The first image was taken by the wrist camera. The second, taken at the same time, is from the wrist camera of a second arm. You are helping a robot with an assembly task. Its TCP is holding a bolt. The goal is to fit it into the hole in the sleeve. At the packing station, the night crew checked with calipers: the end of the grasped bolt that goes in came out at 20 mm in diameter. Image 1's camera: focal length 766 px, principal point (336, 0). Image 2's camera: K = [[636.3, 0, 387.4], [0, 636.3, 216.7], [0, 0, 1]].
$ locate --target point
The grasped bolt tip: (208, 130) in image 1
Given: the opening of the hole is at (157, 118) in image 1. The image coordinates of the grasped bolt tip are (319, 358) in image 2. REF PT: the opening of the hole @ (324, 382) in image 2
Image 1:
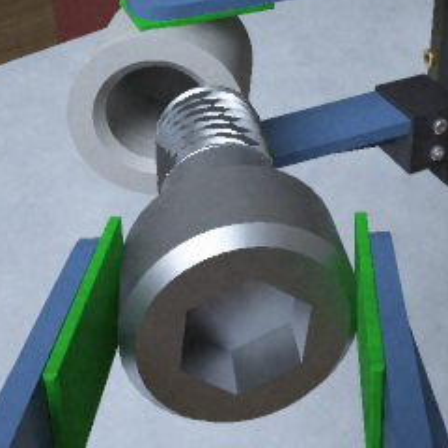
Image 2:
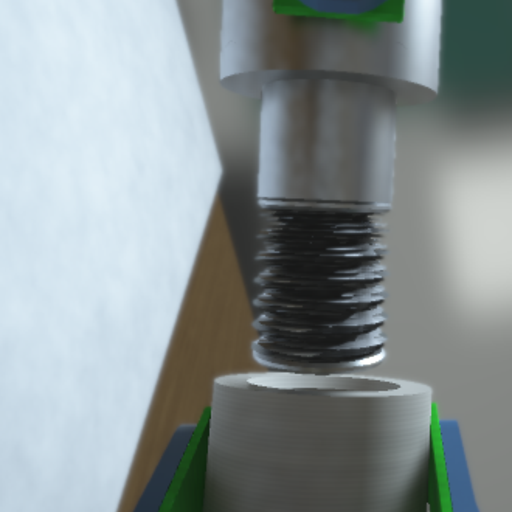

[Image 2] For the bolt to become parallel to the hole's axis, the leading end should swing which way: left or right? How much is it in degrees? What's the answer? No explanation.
1° left
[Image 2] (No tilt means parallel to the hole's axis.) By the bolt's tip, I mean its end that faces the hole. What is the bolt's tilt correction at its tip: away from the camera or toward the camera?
The tip needs 10° toward the camera.
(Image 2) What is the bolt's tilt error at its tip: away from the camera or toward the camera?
The tip is off by 10° away from the camera.
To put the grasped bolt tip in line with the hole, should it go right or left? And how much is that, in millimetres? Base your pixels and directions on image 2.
1.0 mm right
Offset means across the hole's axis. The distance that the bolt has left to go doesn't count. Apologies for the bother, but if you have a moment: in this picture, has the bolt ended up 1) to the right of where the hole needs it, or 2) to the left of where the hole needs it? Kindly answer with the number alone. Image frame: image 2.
2
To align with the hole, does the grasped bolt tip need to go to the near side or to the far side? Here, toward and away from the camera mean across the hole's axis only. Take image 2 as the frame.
far side
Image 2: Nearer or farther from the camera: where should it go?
farther
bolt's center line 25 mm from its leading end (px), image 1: (222, 205)
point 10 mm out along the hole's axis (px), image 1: (148, 144)
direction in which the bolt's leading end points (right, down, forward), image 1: [-0.24, -0.32, 0.91]
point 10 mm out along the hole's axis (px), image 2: (328, 319)
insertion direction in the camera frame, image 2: [-0.05, 0.99, -0.16]
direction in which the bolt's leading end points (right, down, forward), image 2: [-0.04, 1.00, 0.02]
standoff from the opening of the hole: 4.5 mm
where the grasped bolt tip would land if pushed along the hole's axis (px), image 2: (317, 389)
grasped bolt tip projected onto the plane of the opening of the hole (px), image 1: (210, 119)
